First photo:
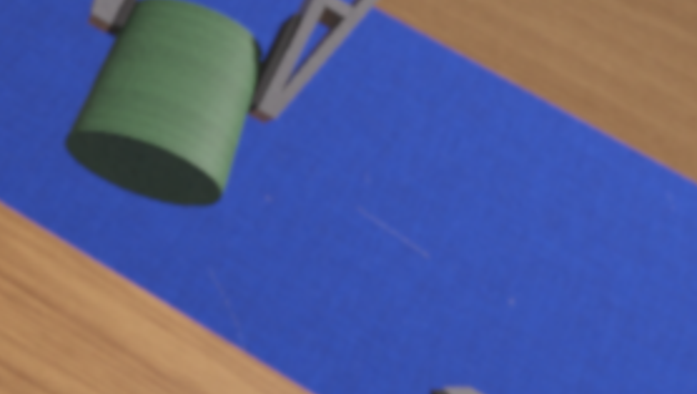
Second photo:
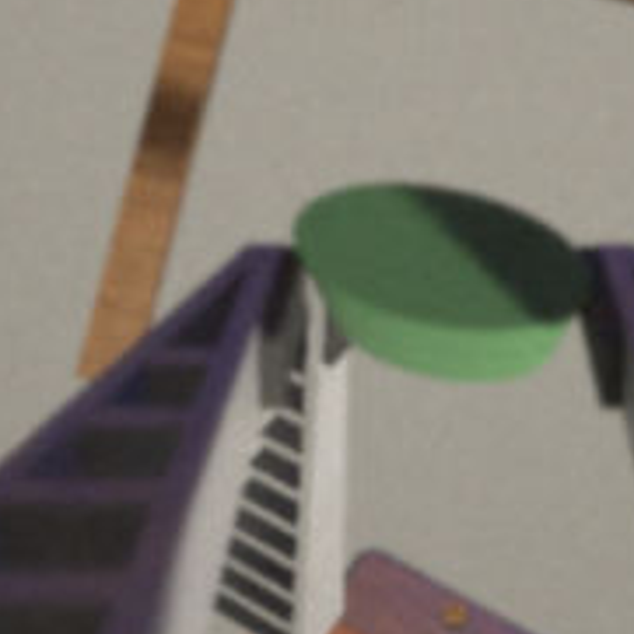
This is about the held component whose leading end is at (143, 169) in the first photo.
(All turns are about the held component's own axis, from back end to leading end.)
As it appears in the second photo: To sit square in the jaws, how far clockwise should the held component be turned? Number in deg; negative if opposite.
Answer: -12
